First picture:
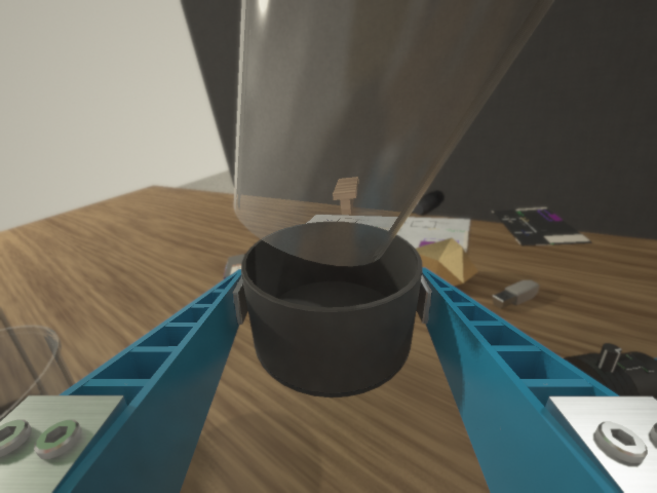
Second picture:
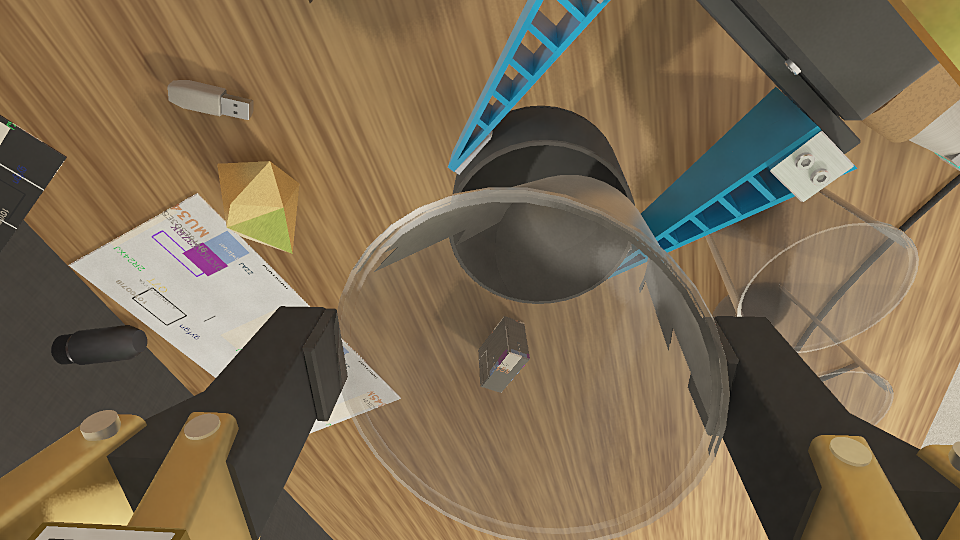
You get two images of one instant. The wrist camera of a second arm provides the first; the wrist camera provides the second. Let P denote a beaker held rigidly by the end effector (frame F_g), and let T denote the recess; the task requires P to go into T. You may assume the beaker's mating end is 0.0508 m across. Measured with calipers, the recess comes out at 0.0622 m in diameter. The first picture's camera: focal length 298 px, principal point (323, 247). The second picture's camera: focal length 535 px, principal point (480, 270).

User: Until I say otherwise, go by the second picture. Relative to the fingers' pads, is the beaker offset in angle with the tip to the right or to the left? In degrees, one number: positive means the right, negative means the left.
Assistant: 12

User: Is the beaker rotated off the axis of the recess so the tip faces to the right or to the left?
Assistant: right

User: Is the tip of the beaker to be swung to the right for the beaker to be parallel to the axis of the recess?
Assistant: no

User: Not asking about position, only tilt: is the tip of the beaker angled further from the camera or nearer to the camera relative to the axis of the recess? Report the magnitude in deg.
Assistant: 16° further

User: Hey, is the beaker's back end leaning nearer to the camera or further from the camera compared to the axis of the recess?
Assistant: nearer
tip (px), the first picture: (312, 219)
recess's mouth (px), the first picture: (331, 254)
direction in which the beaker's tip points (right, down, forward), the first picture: [-0.31, 0.83, 0.47]
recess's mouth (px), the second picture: (540, 230)
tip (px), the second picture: (568, 253)
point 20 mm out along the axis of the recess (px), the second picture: (543, 261)
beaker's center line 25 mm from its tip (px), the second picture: (557, 280)
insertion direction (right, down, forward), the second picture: [0.05, -0.56, 0.83]
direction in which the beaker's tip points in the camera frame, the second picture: [0.28, -0.33, 0.90]
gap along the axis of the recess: 16.2 mm
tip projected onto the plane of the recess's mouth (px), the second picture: (564, 228)
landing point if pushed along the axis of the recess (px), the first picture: (314, 262)

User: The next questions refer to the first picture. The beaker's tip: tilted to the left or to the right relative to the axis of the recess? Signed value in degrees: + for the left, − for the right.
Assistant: 19

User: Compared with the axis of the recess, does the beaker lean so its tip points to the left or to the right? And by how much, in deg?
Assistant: 19° left

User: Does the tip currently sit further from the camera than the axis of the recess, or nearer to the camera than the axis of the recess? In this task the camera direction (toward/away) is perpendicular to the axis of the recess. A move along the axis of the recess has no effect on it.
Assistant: nearer
